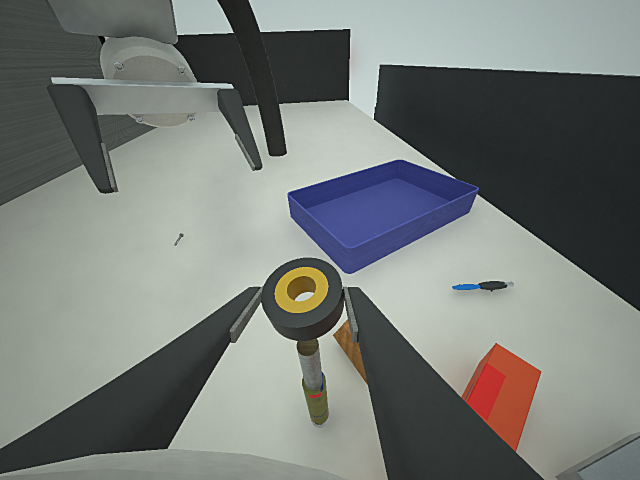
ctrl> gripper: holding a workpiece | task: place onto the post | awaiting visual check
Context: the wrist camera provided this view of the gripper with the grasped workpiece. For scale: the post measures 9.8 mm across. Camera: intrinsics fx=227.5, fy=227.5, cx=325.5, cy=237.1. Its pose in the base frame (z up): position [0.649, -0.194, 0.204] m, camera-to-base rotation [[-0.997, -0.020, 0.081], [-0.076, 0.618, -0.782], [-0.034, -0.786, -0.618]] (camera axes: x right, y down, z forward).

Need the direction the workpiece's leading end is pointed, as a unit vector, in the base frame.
[-0.08, -0.09, -0.99]
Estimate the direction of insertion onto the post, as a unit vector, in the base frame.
[0.00, 0.00, -1.00]
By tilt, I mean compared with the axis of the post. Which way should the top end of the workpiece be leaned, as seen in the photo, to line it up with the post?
Right
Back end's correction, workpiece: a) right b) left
a
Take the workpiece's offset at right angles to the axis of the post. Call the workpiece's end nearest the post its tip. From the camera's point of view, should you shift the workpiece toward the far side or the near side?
The near side
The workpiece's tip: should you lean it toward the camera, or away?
toward
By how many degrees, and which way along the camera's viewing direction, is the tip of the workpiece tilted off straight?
4° away from the camera
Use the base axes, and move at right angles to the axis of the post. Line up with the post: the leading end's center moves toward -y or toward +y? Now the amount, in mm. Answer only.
10.7 mm +y
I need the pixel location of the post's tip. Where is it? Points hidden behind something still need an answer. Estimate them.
[307, 344]
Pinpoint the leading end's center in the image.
[306, 303]
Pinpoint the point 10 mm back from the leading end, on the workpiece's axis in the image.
[302, 290]
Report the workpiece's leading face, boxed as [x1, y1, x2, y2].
[269, 273, 344, 341]
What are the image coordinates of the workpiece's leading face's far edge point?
[301, 275]
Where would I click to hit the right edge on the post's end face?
[318, 342]
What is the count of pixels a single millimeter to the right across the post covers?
2.3
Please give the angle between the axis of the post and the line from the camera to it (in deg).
27
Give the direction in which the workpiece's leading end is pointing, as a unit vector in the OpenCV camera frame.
[0.12, 0.73, 0.68]
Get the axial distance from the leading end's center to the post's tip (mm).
14.9
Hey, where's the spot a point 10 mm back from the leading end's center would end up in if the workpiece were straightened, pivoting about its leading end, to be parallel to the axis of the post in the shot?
[304, 289]
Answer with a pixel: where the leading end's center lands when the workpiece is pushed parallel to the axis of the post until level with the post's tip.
[309, 322]
